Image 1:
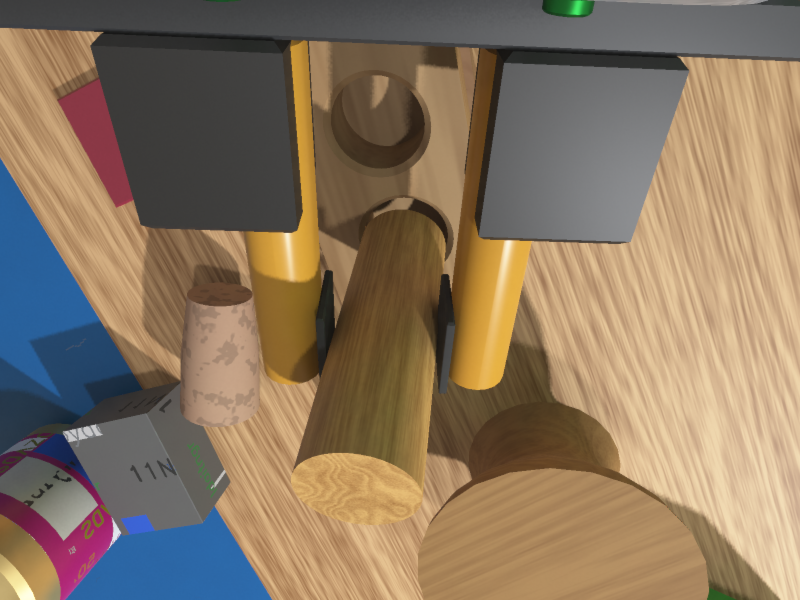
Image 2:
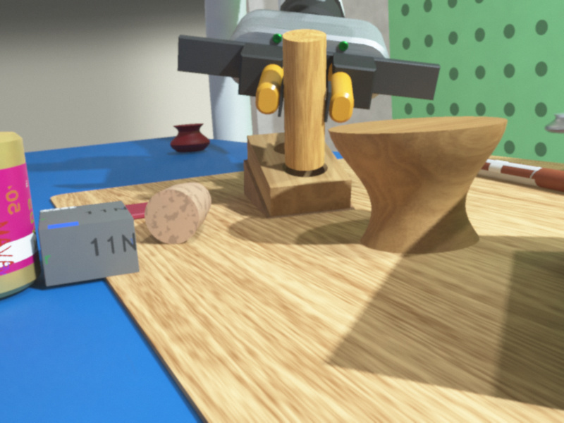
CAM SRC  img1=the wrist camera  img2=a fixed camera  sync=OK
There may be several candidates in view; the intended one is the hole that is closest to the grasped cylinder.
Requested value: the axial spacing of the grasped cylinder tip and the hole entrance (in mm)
3.0 mm

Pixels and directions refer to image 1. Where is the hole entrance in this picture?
[405, 238]

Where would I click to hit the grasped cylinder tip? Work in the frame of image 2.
[304, 161]

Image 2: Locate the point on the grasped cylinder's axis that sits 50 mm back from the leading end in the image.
[304, 57]

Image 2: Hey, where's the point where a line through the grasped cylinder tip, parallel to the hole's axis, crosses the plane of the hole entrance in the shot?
[304, 167]

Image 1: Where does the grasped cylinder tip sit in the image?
[403, 245]

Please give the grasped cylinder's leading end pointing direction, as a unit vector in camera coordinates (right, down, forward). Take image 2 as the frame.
[0.02, 0.86, 0.52]

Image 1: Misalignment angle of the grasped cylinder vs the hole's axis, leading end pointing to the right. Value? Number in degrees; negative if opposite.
0

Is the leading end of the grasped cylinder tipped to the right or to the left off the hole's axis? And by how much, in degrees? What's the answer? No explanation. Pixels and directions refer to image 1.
0 degrees

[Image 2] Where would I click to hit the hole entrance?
[304, 167]

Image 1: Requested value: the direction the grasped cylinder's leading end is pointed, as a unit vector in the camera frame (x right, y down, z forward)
[0.12, -0.65, 0.75]

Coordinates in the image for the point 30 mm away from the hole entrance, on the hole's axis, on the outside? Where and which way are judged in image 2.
[305, 106]

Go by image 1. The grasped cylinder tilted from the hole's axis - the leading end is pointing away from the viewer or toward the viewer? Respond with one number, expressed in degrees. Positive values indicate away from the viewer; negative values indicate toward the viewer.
-3

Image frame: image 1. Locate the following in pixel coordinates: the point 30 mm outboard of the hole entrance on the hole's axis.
[389, 325]

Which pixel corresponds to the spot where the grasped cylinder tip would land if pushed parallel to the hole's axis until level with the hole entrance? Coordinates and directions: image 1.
[404, 238]

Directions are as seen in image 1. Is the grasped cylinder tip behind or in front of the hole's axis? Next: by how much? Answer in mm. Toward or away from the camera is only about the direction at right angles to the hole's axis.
Behind, 0.1 mm

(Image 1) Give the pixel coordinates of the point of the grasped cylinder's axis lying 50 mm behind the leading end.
[367, 435]
